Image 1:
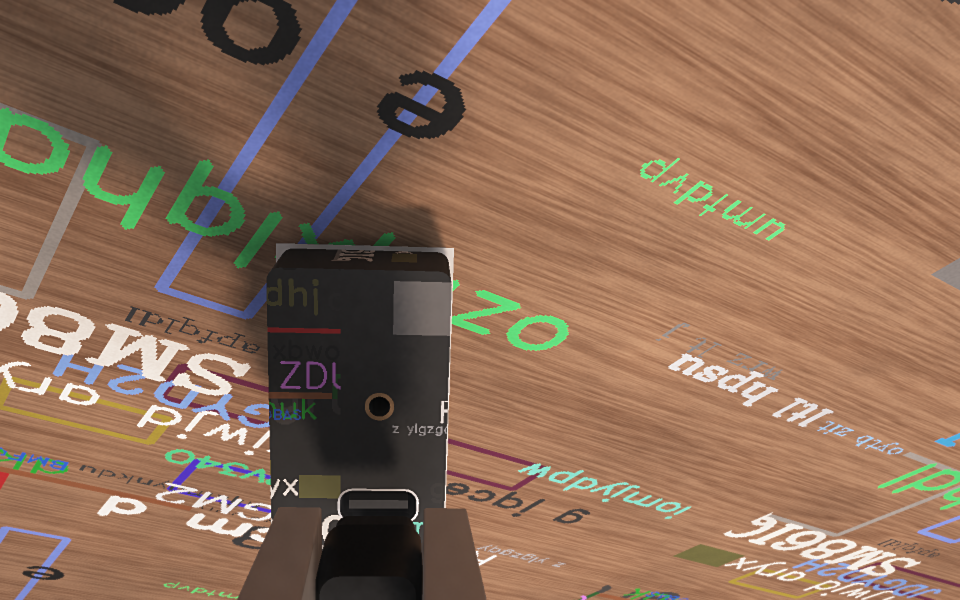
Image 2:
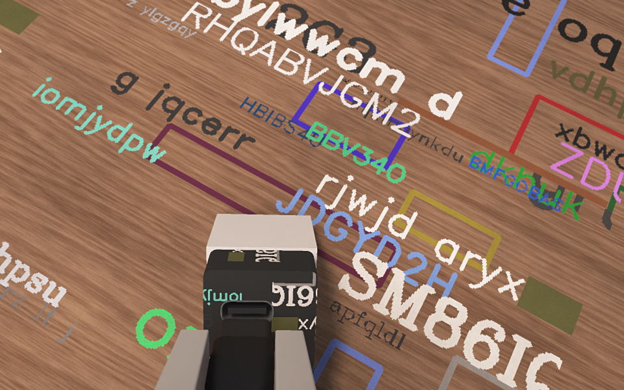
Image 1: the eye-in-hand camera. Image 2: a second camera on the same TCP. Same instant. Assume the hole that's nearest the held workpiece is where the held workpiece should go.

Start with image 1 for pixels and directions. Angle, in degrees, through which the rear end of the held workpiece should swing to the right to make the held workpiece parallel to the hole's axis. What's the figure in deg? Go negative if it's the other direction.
0

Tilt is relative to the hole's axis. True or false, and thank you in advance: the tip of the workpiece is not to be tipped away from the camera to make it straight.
True

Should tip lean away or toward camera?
toward
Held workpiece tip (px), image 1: (375, 531)
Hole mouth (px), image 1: (378, 506)
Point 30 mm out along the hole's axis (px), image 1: (370, 584)
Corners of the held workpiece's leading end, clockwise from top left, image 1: (336, 515), (414, 515), (413, 547), (335, 547)
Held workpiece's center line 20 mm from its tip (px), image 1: (371, 570)
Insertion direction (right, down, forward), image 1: [-0.06, -0.25, 0.97]
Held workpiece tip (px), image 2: (245, 327)
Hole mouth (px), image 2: (247, 311)
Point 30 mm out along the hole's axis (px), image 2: (242, 360)
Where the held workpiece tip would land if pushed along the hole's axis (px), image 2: (247, 311)
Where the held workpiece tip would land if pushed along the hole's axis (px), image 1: (377, 506)

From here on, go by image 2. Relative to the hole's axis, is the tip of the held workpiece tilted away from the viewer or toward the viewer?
Toward

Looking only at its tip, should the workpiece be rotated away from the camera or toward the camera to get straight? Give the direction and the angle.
Away from the camera, 9°
